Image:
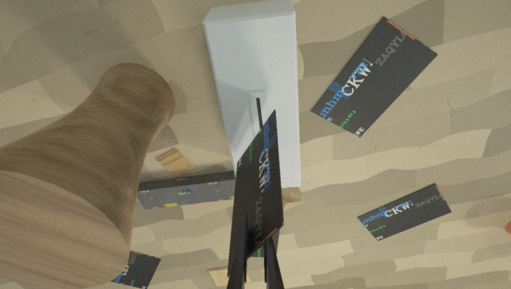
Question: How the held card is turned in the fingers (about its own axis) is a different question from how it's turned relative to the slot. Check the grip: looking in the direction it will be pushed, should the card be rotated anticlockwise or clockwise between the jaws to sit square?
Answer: It should be rotated anticlockwise between the jaws.

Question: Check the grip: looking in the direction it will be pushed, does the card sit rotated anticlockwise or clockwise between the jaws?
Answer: It sits rotated clockwise between the jaws.

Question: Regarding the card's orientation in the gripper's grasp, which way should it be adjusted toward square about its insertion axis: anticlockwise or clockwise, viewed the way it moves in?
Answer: Anticlockwise

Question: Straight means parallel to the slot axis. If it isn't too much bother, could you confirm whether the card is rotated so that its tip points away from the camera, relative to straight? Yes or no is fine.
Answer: No

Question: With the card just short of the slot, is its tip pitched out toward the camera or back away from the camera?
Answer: Out toward the camera

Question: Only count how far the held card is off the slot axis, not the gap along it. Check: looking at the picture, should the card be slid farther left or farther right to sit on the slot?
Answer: Farther right

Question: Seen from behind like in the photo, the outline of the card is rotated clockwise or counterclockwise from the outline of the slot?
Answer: clockwise

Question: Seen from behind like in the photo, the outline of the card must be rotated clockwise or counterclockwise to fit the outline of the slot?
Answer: counterclockwise
